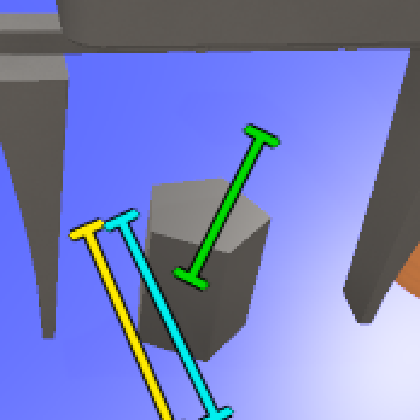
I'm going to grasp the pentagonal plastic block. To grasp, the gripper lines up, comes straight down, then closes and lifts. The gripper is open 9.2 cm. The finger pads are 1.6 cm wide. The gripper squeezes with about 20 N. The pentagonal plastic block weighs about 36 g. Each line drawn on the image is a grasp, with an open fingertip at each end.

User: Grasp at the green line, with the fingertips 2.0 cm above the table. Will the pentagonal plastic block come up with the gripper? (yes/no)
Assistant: no
